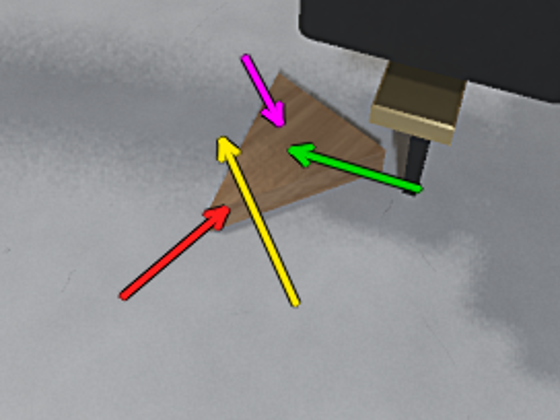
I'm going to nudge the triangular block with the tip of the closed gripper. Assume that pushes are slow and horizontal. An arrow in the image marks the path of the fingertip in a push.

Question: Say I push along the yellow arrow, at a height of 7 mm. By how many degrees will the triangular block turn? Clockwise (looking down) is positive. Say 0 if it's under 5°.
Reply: 52
